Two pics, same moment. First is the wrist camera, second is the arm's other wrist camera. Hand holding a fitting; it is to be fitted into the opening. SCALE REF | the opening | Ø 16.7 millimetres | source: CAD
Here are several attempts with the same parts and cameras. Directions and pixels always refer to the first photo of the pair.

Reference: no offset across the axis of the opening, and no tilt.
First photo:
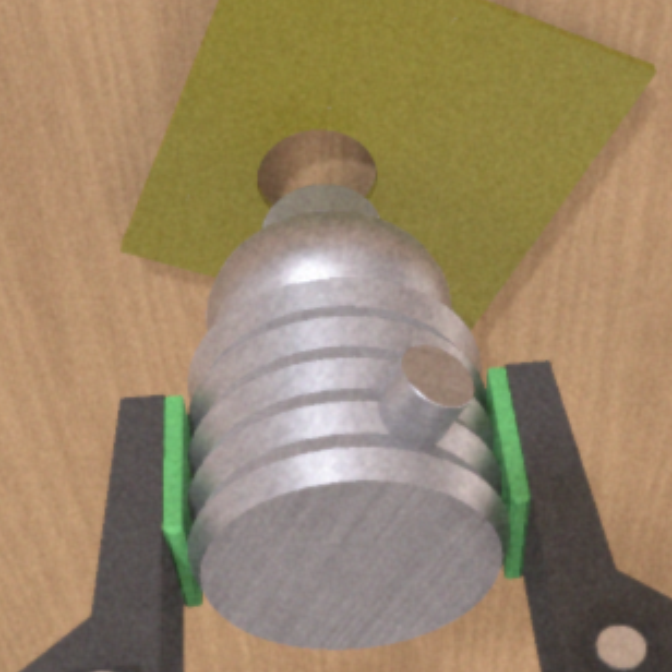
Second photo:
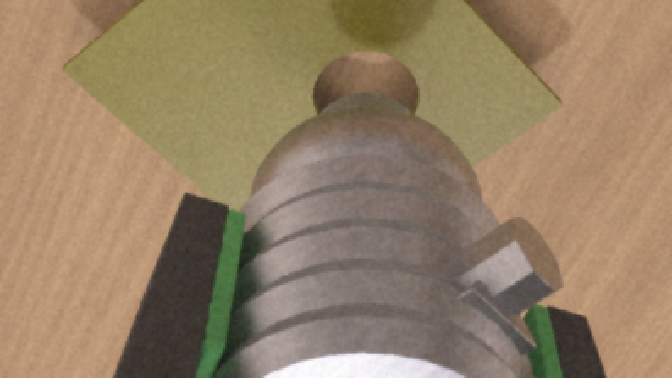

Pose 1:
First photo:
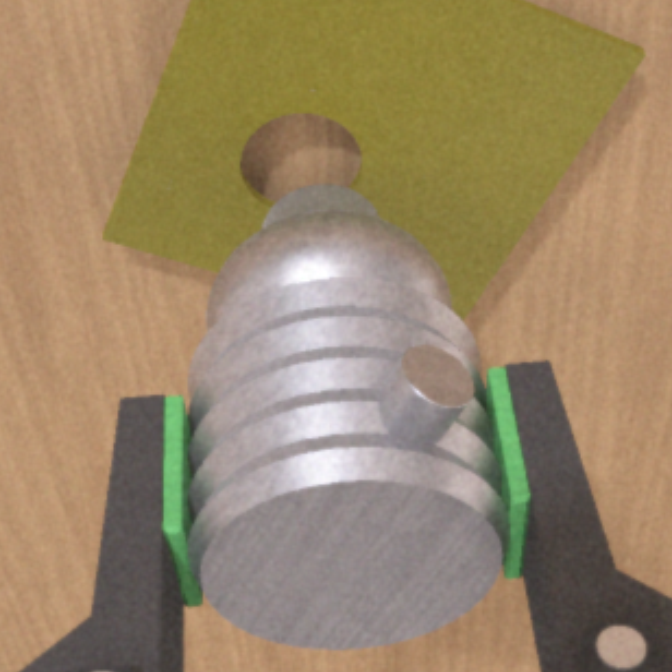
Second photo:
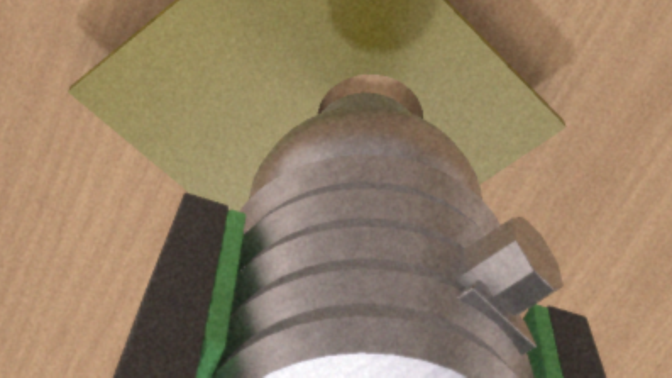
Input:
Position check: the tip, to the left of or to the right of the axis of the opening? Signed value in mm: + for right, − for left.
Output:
2.1
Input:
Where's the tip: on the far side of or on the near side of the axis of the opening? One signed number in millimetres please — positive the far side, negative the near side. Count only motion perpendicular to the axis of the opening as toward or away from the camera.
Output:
3.3
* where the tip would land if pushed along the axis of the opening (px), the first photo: (318,184)

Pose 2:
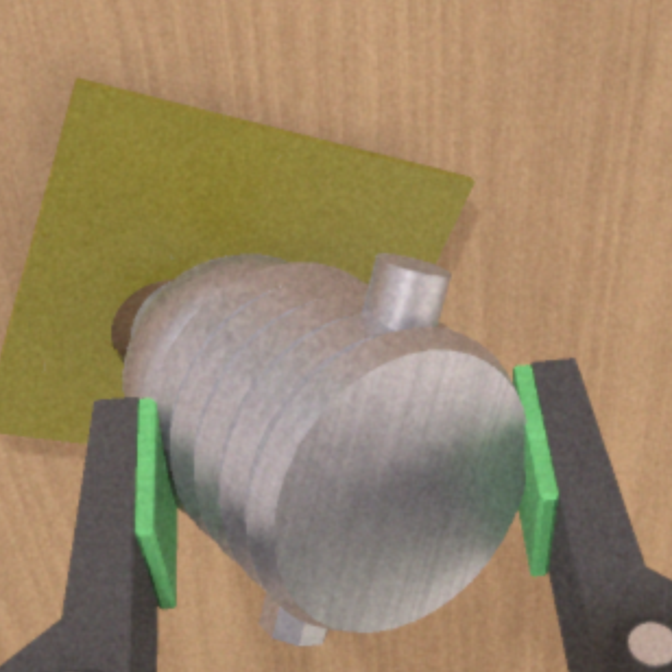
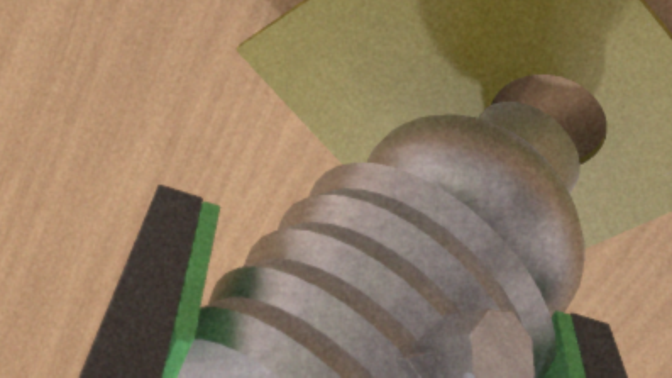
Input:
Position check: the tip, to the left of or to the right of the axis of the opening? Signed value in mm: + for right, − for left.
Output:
1.5
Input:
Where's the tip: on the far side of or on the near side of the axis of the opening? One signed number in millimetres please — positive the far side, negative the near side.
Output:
-2.0
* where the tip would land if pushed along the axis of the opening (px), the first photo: (177,315)

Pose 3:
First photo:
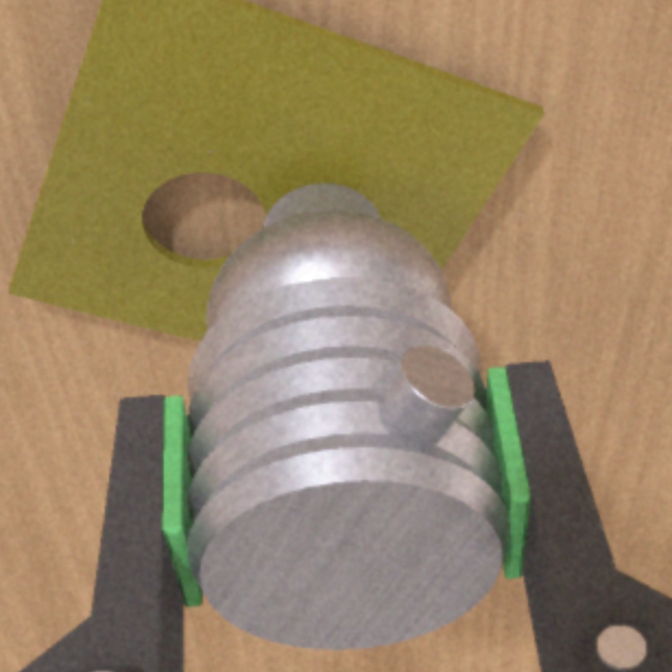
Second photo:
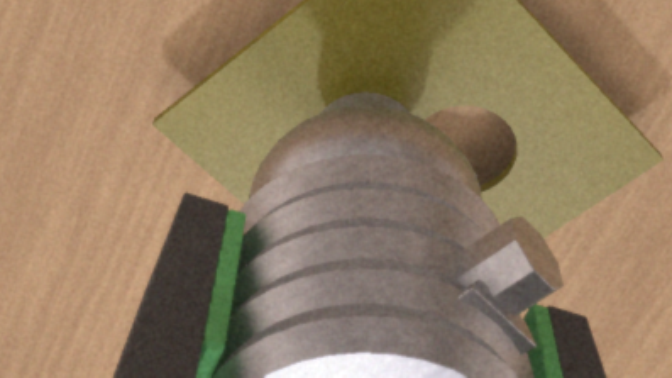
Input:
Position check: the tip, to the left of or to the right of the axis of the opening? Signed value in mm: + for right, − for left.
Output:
15.8
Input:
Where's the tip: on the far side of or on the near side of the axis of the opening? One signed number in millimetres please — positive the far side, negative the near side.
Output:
-1.4
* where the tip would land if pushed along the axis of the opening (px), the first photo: (320,209)

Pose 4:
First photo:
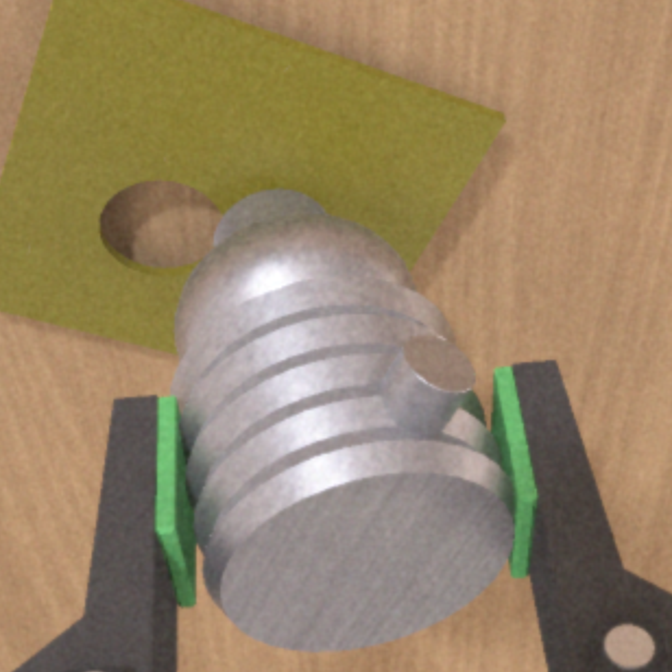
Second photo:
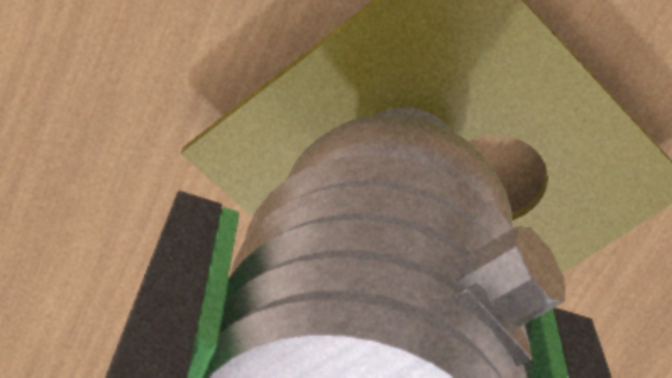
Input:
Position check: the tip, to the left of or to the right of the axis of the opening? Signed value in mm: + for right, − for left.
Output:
14.4
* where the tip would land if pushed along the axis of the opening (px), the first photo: (270,227)
